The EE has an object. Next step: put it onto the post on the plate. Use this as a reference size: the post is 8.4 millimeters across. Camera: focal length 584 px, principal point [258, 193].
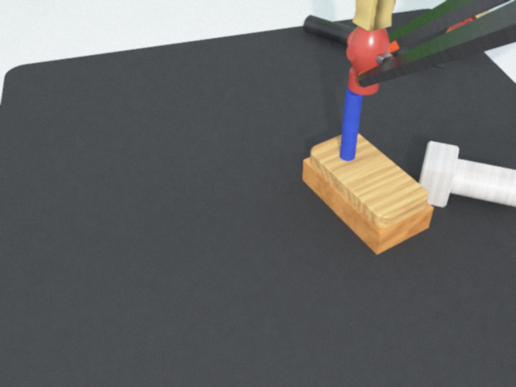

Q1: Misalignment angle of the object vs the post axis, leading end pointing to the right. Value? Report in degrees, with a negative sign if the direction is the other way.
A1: -1
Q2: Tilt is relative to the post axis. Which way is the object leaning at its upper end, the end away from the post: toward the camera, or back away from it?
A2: Back away from it
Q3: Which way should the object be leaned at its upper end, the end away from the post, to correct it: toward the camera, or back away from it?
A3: Toward the camera
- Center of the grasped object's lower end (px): [363, 87]
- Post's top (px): [354, 90]
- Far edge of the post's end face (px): [355, 86]
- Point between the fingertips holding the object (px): [360, 69]
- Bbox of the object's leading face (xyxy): [347, 80, 378, 95]
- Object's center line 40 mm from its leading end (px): [374, 7]
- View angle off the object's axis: 61 degrees
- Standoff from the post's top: 2.3 mm
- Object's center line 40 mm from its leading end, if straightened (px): [372, 9]
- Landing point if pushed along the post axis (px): [362, 91]
